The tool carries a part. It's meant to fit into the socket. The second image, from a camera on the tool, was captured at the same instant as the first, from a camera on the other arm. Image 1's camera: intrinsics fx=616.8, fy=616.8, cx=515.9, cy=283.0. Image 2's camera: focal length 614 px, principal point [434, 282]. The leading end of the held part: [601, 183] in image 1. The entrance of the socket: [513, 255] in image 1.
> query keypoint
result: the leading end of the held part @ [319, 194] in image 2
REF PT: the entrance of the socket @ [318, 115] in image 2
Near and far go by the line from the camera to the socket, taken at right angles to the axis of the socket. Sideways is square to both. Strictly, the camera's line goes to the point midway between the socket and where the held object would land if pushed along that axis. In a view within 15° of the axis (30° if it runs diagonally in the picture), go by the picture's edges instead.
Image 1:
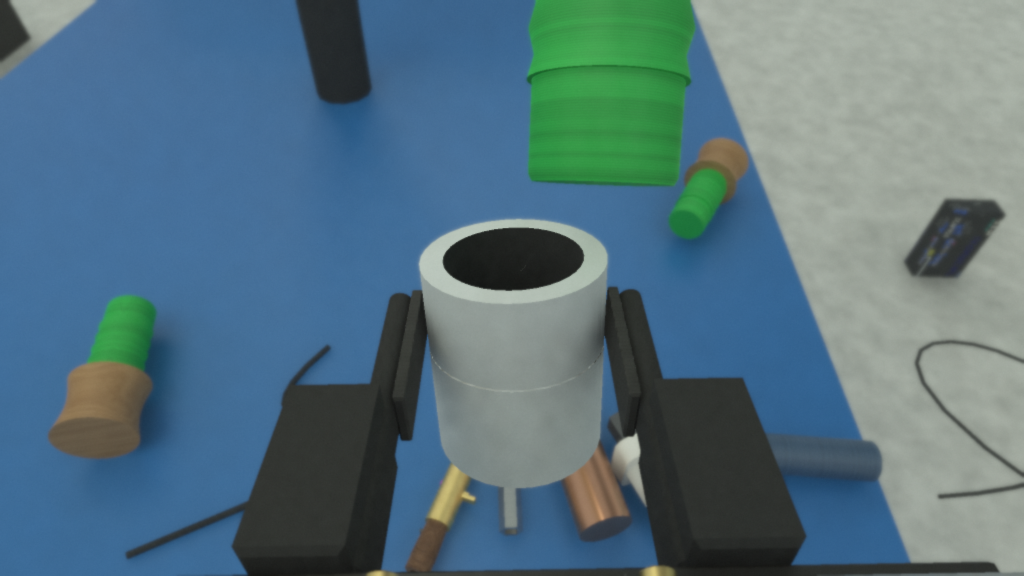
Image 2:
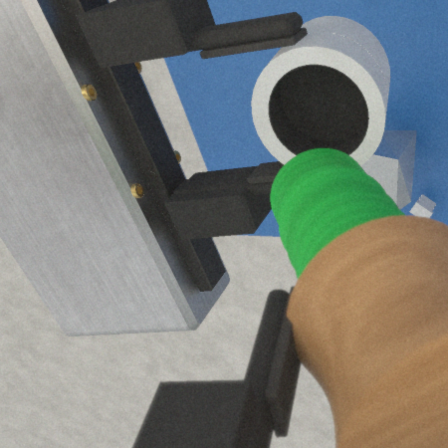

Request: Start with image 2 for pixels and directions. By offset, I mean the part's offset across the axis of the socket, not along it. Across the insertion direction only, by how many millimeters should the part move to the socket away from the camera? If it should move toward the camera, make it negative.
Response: -16.5 mm
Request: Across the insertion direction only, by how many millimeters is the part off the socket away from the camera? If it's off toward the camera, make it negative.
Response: +16.5 mm
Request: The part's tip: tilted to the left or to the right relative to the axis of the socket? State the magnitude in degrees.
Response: Left, 19.7 deg
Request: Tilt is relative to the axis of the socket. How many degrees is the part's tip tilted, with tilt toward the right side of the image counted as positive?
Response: -19.7°
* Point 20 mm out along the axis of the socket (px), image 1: [509, 165]
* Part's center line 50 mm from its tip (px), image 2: [372, 279]
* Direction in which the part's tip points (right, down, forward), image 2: [-0.39, -0.51, 0.77]
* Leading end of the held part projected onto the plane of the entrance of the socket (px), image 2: [326, 172]
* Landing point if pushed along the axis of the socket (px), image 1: [599, 258]
